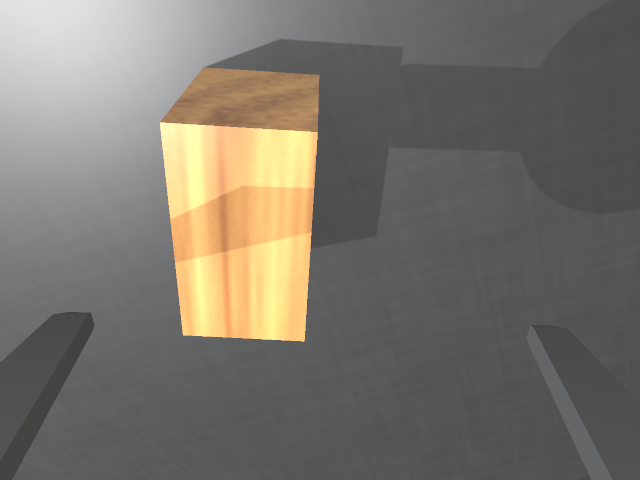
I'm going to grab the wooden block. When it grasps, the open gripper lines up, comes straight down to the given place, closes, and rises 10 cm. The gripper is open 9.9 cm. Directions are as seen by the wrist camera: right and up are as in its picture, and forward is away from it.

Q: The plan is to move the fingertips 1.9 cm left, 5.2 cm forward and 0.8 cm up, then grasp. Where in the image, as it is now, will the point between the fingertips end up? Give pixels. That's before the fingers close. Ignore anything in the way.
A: [257, 274]

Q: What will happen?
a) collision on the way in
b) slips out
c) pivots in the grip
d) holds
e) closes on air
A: d

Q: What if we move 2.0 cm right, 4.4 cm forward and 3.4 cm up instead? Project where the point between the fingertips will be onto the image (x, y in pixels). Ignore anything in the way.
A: [376, 193]

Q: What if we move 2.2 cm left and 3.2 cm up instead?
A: [214, 182]

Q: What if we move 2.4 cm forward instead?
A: [313, 310]
